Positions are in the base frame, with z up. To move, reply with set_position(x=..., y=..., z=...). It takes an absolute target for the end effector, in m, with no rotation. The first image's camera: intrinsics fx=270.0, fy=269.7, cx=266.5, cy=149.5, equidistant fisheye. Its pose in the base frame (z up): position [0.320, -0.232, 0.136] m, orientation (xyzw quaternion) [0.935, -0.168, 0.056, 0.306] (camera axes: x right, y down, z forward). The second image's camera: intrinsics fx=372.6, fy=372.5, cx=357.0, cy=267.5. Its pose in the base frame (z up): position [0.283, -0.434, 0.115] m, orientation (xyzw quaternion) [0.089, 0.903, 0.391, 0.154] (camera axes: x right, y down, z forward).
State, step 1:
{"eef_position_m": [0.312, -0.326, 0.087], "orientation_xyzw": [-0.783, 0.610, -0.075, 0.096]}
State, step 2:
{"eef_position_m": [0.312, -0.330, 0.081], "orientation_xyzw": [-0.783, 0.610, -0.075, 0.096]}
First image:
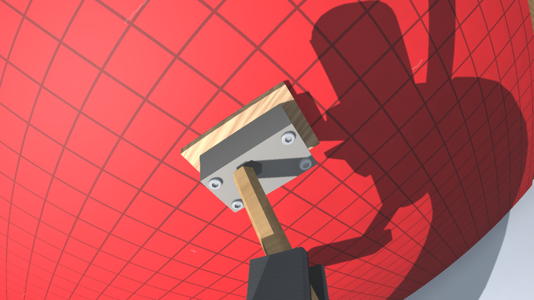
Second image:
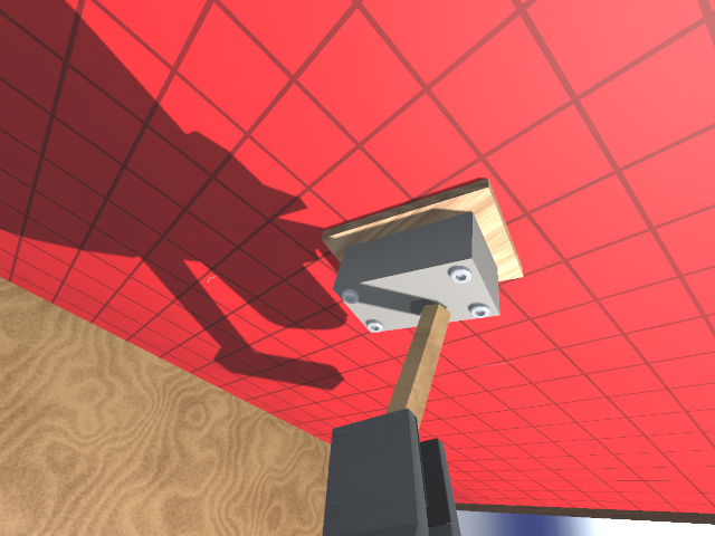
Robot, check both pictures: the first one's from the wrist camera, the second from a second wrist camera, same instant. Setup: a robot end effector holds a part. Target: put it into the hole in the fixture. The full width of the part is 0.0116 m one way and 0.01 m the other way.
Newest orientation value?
[-0.783, 0.610, -0.075, 0.096]
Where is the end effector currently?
[0.312, -0.330, 0.081]
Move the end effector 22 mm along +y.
set_position(x=0.312, y=-0.308, z=0.081)
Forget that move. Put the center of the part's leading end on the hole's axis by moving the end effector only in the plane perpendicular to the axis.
set_position(x=0.317, y=-0.331, z=0.081)
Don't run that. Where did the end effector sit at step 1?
[0.312, -0.326, 0.087]
